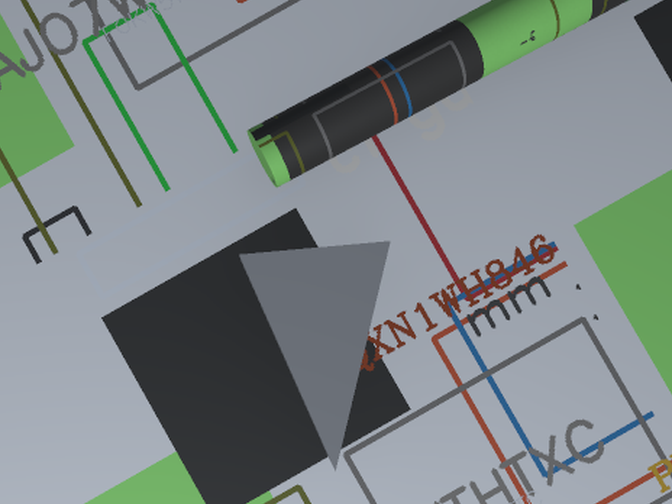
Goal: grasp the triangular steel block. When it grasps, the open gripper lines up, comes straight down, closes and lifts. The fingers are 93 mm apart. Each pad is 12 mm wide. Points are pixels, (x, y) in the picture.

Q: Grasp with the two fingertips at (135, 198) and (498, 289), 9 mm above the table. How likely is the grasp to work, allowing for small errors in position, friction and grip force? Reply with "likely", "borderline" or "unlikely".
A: borderline
